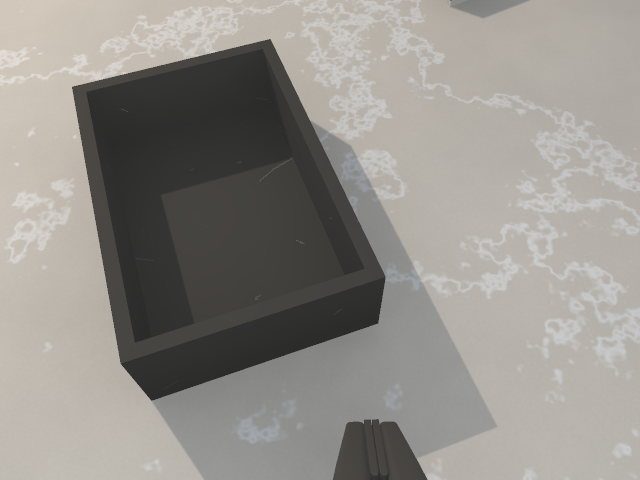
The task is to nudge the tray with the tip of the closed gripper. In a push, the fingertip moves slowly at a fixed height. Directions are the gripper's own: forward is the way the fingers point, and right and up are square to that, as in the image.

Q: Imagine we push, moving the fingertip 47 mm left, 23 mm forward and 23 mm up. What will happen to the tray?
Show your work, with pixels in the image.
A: The push goes from [371, 451] to [193, 328].
In the image, it goes mostly left.
The center of mass is at [219, 206].
The push's line passes below the center of mass.
Pushing left, below the center of mass, turns it clockwise.
Answer: It slides, and turns clockwise by about 15° (seen from above).
